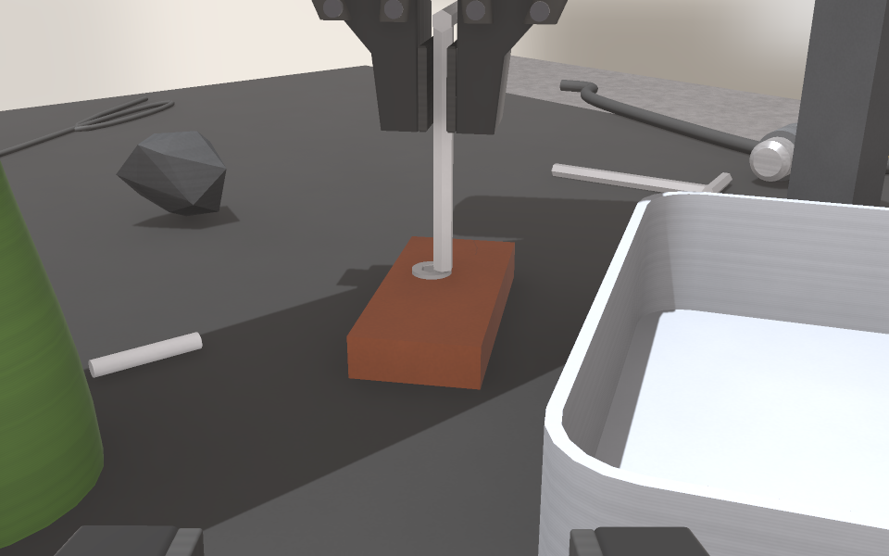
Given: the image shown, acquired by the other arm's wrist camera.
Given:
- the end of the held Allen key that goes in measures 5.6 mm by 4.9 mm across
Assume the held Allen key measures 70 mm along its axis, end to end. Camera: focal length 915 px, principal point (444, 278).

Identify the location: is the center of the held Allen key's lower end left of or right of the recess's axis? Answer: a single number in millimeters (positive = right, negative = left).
3.2
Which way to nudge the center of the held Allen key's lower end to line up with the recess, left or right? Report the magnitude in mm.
Left, 3.2 mm
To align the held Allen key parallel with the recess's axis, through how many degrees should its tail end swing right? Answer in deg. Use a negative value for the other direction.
0
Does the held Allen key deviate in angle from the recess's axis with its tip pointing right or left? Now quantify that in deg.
0°
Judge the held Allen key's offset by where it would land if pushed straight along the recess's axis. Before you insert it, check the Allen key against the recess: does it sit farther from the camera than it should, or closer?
Closer
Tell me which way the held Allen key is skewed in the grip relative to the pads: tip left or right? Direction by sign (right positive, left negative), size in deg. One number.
0
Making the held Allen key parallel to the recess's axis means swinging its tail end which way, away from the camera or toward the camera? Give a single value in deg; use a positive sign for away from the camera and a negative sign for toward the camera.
0
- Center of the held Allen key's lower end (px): (443, 269)
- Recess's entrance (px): (431, 268)
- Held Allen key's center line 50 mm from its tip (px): (443, 89)
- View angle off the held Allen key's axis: 69°
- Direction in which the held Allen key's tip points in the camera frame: [0.00, 0.93, 0.37]
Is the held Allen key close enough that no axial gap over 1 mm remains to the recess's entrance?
Yes
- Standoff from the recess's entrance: 0.2 mm
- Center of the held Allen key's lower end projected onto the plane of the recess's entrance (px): (443, 270)
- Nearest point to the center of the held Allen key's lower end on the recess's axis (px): (431, 267)
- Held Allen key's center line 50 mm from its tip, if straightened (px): (442, 89)
